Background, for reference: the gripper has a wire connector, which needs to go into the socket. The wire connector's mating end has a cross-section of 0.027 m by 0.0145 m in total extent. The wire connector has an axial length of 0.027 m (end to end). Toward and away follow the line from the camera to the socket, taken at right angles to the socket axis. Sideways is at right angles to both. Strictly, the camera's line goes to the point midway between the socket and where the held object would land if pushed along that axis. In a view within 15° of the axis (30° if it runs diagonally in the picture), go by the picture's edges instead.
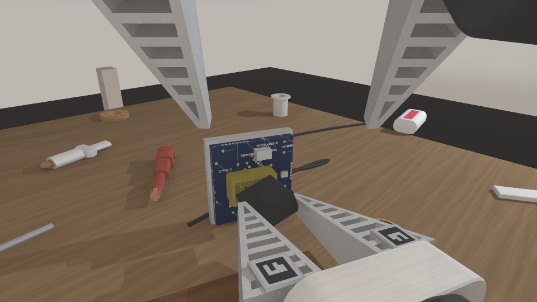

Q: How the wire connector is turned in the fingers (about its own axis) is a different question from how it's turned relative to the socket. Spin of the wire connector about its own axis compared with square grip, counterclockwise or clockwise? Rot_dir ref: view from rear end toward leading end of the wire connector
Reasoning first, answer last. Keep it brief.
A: Across its leading end, its midline runs from [239, 203] to [274, 182]
Square in the fingers, that would run from [237, 195] to [275, 189]
So it's rolled about 25° counterclockwise
=> counterclockwise
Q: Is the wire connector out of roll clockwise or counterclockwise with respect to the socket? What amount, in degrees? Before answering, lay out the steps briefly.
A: Across its leading end, its midline runs from [239, 203] to [274, 182]
Matched to the socket, that would run from [237, 197] to [275, 188]
So it's rolled about 20° counterclockwise
=> 20 degrees counterclockwise
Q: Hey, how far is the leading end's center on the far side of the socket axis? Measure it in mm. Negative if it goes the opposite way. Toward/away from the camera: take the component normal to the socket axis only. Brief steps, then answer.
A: Leading end at [257, 192], socket at [255, 189]
Gap along the axis ≈ 3.7 mm
Pushed straight in, it lands at [255, 189]
Its miss has a component of 0.1 px away from the camera
Scale that way ≈ 1.22 px/mm
Offset = 0.1 / 1.22 = 0.1 mm
=> 0.1
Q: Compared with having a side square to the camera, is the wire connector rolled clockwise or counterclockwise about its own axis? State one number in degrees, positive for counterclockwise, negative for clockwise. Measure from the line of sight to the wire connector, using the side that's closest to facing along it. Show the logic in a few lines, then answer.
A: Across its leading end, its midline runs from [239, 203] to [274, 182]
Square to the camera, that would run from [241, 207] to [271, 178]
So it's rolled about 16° clockwise
=> -16
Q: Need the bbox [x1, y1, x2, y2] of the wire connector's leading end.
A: [235, 173, 277, 211]
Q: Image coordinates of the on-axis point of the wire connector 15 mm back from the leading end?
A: [267, 203]
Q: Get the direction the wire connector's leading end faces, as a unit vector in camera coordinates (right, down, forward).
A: [-0.45, -0.34, 0.82]
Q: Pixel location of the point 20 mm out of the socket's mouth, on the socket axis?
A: [266, 205]
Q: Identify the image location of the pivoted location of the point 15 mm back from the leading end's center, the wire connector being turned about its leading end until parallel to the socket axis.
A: [265, 204]
